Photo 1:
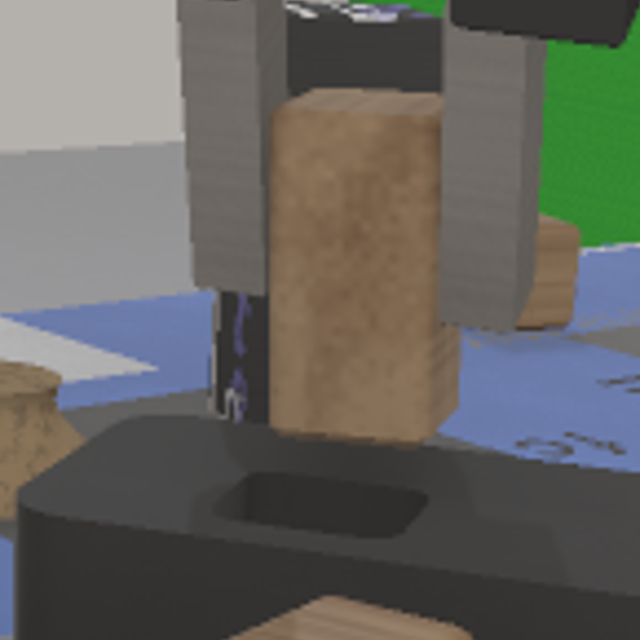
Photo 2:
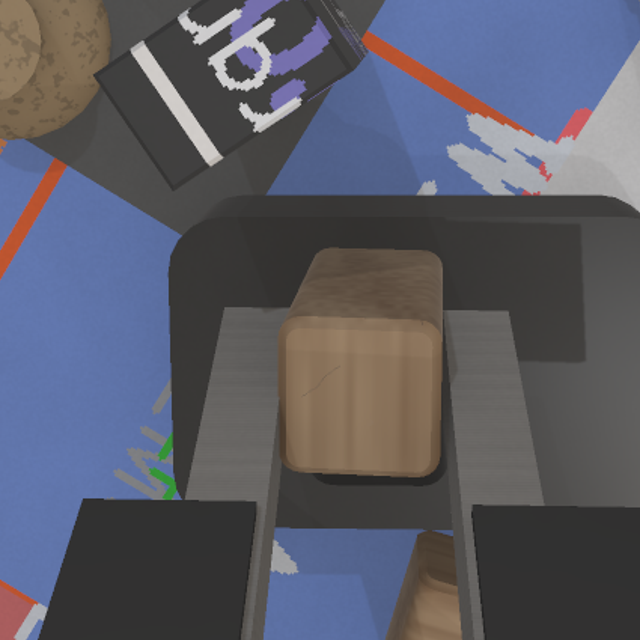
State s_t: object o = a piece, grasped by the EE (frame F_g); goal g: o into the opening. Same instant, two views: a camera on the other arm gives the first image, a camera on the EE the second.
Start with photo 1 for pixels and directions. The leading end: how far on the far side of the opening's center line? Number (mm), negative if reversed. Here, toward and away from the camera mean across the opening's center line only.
+19
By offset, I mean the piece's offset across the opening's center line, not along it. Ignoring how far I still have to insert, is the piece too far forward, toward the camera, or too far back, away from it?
It's too far back.
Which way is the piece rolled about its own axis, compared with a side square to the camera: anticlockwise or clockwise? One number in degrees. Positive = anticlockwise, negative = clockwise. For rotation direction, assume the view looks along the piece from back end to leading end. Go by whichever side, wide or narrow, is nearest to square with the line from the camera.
-14
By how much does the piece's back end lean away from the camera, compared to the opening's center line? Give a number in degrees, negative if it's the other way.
-1
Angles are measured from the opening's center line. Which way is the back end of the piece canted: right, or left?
It's canted left.
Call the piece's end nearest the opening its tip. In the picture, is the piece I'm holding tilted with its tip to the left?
No
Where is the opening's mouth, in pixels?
[321, 504]
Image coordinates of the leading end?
[364, 424]
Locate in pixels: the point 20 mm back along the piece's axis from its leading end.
[368, 262]
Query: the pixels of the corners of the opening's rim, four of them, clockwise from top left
[198, 516], [254, 468], [438, 492], [394, 542]
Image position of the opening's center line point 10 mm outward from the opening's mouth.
[326, 421]
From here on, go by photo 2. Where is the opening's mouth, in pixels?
[377, 418]
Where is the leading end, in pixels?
[377, 310]
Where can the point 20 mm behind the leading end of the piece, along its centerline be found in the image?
[368, 351]
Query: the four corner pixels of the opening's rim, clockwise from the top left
[306, 349], [448, 349], [448, 486], [307, 484]
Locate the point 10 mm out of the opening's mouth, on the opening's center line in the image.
[376, 441]
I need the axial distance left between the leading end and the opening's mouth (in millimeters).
5
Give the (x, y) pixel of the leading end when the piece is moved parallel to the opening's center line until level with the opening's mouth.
[377, 301]
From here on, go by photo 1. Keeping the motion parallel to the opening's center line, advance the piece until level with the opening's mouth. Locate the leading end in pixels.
[362, 465]
